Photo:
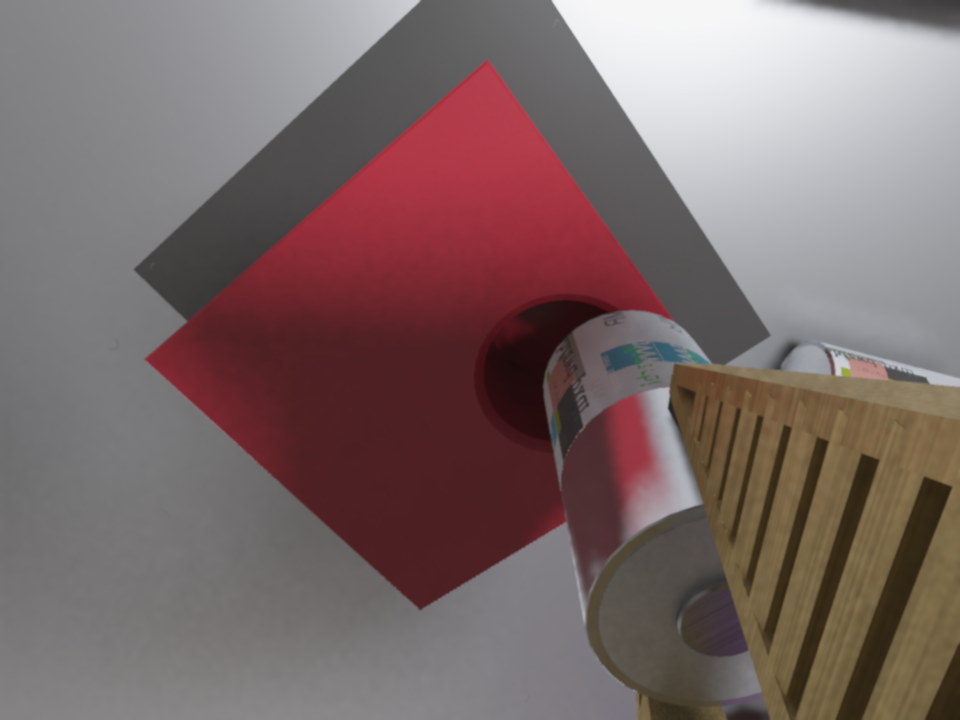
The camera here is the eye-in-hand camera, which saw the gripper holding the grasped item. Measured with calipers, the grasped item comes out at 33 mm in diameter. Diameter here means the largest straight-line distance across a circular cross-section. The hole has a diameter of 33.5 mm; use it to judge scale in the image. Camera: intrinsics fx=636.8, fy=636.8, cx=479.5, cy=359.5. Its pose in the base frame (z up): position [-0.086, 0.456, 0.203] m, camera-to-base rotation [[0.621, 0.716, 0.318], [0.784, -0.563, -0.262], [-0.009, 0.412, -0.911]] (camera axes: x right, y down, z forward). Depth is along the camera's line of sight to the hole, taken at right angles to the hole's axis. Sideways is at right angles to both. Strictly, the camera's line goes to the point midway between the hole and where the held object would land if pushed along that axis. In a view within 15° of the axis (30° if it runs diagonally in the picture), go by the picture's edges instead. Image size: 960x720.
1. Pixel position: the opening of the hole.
(562, 378)

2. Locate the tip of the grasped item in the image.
(623, 385)

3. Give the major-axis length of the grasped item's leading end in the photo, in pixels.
162 px

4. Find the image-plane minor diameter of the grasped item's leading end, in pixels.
140 px

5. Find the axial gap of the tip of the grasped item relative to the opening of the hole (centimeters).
0.31 cm

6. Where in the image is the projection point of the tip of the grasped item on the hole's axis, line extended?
(564, 384)

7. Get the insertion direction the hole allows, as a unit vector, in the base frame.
[0.00, 0.00, -1.00]

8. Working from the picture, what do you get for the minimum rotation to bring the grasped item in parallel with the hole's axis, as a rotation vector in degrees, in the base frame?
[0, 0, 0]

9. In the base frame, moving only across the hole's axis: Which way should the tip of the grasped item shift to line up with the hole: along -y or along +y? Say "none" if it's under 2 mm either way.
-y

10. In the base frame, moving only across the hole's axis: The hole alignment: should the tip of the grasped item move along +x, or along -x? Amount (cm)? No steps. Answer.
-x, 0.76 cm

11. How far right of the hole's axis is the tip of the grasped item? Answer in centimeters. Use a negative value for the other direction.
1.14

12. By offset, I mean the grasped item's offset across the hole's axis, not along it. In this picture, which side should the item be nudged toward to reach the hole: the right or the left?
It should be nudged toward the left.

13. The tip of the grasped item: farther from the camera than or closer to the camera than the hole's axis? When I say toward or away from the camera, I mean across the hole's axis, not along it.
farther

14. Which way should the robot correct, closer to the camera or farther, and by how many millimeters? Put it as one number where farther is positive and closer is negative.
-4.4 mm
